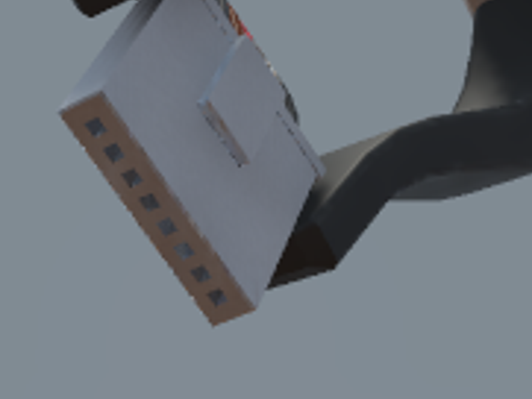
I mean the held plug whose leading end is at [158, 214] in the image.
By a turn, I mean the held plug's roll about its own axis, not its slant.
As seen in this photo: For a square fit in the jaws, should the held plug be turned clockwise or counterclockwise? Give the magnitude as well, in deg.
clockwise, 2 degrees
